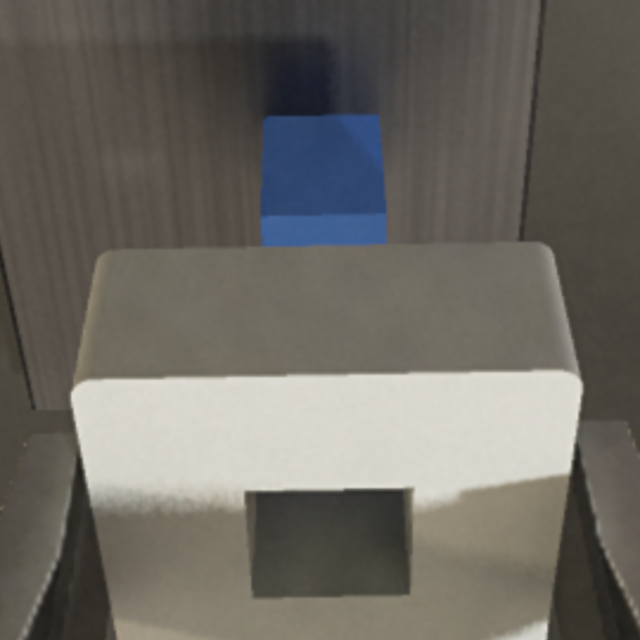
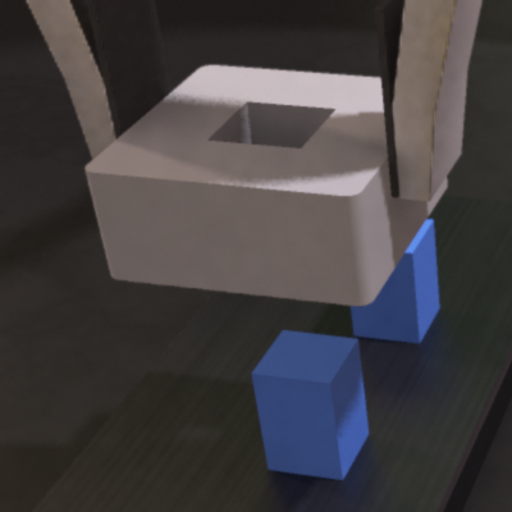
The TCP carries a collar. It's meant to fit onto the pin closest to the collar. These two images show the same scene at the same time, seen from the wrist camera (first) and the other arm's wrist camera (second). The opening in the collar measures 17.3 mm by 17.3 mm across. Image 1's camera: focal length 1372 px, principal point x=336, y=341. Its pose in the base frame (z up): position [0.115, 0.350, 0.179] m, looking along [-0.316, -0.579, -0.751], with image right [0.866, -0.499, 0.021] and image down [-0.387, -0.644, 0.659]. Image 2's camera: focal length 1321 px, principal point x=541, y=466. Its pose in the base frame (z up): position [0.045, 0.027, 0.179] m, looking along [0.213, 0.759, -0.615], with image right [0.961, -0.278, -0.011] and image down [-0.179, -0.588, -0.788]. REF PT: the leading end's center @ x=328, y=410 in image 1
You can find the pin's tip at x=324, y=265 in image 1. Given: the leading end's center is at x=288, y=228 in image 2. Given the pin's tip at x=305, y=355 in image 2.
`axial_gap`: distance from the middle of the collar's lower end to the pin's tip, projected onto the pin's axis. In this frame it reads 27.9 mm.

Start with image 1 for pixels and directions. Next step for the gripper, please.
It's lined up and straight, so slide it straight on.
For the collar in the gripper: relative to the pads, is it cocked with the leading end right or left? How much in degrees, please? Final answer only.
0.3 degrees right
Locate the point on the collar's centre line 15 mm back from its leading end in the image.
x=329, y=506
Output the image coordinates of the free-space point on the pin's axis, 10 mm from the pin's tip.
x=325, y=313
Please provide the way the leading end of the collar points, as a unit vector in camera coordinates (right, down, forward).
[-0.02, -0.66, 0.75]
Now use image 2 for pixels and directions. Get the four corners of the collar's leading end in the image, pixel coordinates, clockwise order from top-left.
x=221, y=162, x=450, y=183, x=369, y=308, x=106, y=279
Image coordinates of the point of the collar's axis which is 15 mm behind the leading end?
x=277, y=153
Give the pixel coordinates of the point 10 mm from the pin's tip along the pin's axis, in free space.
x=299, y=312
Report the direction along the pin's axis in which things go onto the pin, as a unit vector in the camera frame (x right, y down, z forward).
[0.01, 0.79, 0.61]
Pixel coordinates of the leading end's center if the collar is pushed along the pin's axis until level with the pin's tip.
x=306, y=355
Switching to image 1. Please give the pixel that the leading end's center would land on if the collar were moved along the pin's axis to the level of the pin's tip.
x=324, y=263
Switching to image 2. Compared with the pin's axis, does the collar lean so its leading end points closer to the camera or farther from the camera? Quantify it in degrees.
0.3 degrees closer
